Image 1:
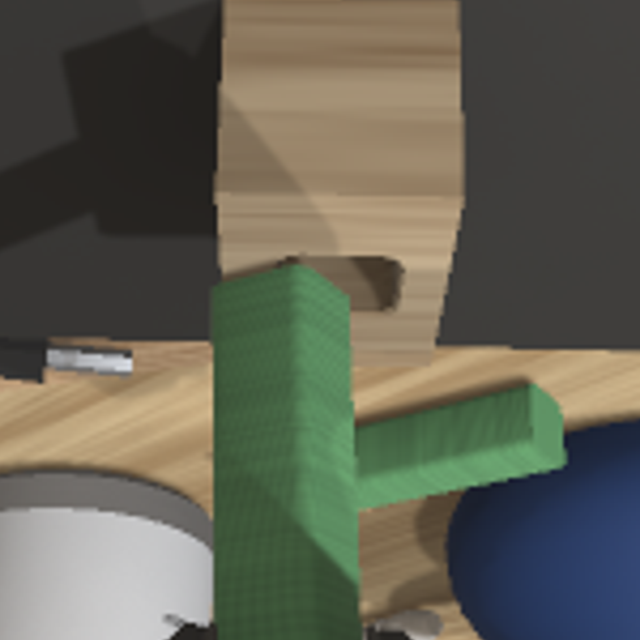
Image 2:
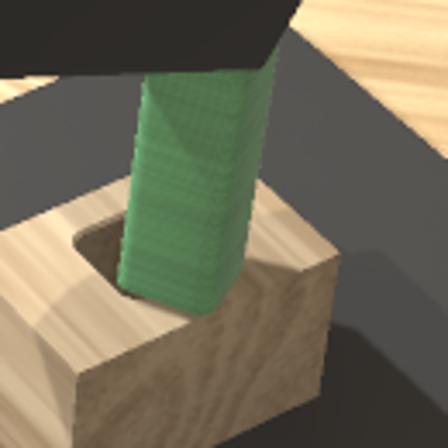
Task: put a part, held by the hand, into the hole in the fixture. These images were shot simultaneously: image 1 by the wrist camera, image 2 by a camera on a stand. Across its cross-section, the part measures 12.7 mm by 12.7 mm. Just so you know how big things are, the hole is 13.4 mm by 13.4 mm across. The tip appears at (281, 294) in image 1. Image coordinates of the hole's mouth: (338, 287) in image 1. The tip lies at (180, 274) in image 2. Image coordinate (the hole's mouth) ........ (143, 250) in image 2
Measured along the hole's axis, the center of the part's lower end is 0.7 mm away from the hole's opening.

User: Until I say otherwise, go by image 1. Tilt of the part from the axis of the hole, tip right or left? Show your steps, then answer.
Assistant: Tip at (281, 294)
30 mm back along its center line: (287, 549)
If it were straight, that would be at (274, 542)
The difference has a component of 12.4 px right
At about 9.3 px/mm, that's 12.4 / 9.3 = 1.3 mm
Its back end leans asin(1.3 / 30) = 2° that way, so its tip points left
Answer: left

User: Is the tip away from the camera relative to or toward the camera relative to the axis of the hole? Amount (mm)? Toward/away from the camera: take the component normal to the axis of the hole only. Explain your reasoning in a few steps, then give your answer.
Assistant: Image 1: tip at (281, 294), hole at (338, 287)
Image 2: tip at (180, 274), hole at (143, 250)
Let g be the gap along the axis, d the offset away from image 1's camera, and s the offset to the right in image 1
s ≈ -6.5 mm
In image 1 it looks 0.9 mm out along the axis: 0.88 g + 0.48 d + 0.01 s = 0.9
In image 2 it looks 4.8 mm across the axis (right is positive): 0.76 d - 0.65 s = 4.8
Solving: g = 0.7 mm, d = 0.8 mm
Answer: away, 0.8 mm

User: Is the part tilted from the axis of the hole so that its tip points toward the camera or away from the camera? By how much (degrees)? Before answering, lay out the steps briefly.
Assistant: If it were straight, the part would be seen about 62° from end-on
It's seen about 66° from end-on
Its back end leans 66 - 62 = 4° away from the camera, so its tip points toward the camera
Answer: toward, 4 degrees

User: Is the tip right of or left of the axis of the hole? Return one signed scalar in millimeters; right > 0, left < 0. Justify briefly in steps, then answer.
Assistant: Tip at (281, 294), hole at (338, 287)
Gap along the axis ≈ 0.7 mm
Pushed straight in, it lands at (281, 289)
Its miss has a component of 57.0 px left
Scale that way ≈ 8.75 px/mm
Offset = 57.0 / 8.75 = 6.5 mm
Answer: -6.5

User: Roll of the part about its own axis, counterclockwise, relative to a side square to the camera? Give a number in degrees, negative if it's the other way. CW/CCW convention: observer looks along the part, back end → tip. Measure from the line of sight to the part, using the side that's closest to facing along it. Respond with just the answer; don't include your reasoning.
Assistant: 28

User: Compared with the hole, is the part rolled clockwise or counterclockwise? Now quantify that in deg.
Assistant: counterclockwise, 29 degrees

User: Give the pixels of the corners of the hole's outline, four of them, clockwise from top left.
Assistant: (279, 256), (401, 259), (393, 316), (279, 313)

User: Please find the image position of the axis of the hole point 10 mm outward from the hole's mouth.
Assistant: (337, 366)

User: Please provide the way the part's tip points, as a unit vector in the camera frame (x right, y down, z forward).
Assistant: [-0.02, -0.94, 0.33]

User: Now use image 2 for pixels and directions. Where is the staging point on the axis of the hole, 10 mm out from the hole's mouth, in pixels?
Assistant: (149, 190)

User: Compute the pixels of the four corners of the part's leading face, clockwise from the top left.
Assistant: (154, 230), (247, 264), (207, 320), (112, 285)

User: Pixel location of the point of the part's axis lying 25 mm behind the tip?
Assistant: (204, 110)

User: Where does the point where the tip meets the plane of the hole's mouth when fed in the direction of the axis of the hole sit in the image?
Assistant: (179, 279)

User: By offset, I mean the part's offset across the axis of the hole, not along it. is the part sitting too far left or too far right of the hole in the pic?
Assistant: too far right

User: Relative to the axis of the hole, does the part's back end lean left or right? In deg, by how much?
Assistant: right, 2 degrees
